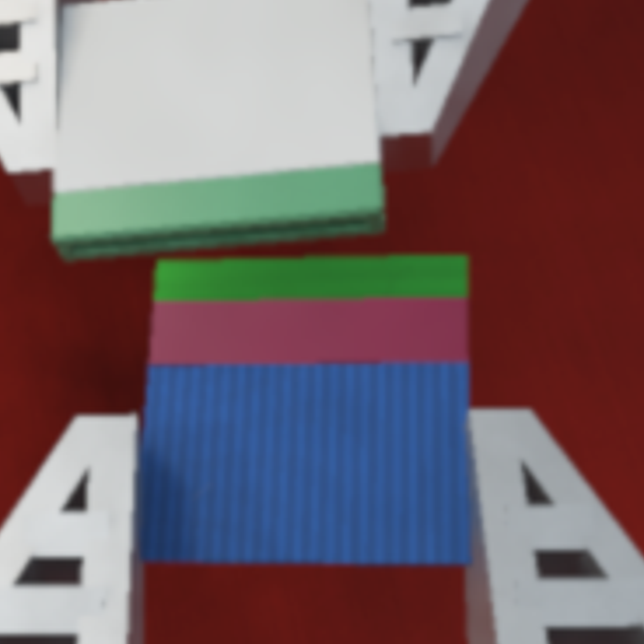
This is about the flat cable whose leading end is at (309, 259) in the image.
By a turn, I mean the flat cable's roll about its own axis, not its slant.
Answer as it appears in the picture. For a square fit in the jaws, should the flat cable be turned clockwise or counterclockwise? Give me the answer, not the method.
clockwise
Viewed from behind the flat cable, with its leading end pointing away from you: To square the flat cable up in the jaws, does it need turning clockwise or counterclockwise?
clockwise
